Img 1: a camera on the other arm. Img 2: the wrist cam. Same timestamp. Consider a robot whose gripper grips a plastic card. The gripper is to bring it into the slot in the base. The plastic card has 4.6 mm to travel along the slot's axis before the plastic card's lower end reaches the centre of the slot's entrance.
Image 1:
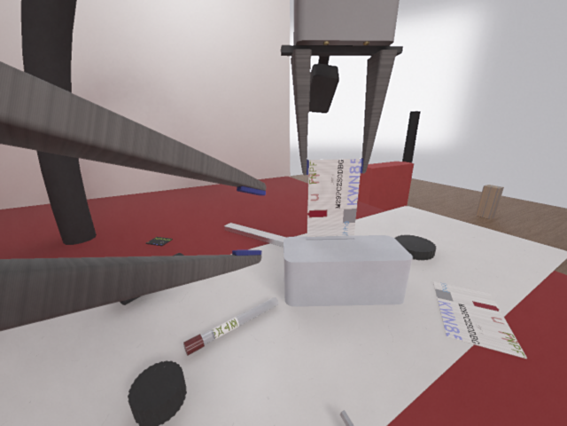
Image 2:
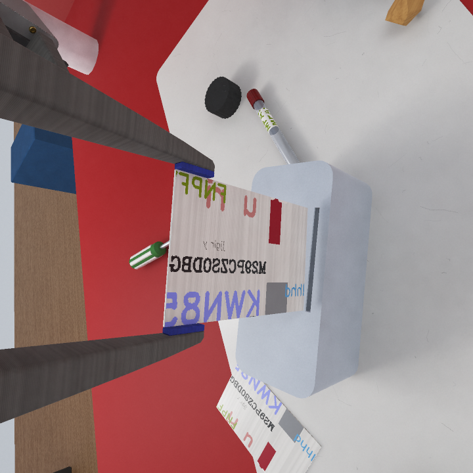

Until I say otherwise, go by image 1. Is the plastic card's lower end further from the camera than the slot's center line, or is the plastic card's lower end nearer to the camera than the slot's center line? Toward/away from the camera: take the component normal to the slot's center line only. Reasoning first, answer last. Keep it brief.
Image 1: tip at [330, 236], slot at [330, 239]
Image 2: tip at [305, 258], slot at [312, 259]
Let g be the gap along the axis, d the offset away from image 1's camera, and s the offset to the right in image 1
s ≈ 0.4 mm
In image 1 it looks 3.4 mm out along the axis: 0.9 g + 0.44 d = 3.4
In image 2 it looks 3.8 mm out along the axis: 0.51 g - 0.84 d + 0.2 s = 3.8
Solving: g = 4.6 mm, d = -1.6 mm
=> Nearer
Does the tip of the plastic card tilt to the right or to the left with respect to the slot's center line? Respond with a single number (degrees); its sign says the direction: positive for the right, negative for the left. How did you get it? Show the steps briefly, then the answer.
Tip at [330, 236]
50 mm back along its center line: [333, 193]
If it were straight, that would be at [333, 193]
The difference has a component of 0.0 px to the right
At about 0.96 px/mm, that's 0.0 / 0.96 = 0.0 mm
Its rear end leans asin(0.0 / 50) = 0° that way
=> 0
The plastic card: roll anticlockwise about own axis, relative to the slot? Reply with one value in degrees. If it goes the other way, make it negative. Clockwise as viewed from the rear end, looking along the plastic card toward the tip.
3
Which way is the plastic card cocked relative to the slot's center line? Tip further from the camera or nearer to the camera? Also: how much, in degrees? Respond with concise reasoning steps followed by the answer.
If it were straight, the plastic card would be seen about 65° from end-on
It's seen about 65° from end-on
Its rear end leans 65 - 65 = 0°
=> 0 degrees
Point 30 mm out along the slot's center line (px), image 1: [331, 214]
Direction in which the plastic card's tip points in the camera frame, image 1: [0.01, 0.94, 0.34]
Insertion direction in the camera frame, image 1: [0.01, 0.94, 0.34]
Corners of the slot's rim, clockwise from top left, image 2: [314, 207], [319, 207], [309, 311], [305, 310]
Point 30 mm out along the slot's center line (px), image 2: [279, 256]
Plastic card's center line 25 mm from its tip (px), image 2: [276, 256]
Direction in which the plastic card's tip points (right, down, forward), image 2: [0.69, 0.10, 0.72]
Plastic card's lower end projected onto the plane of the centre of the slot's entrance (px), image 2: [309, 258]
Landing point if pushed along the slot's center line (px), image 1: [330, 239]
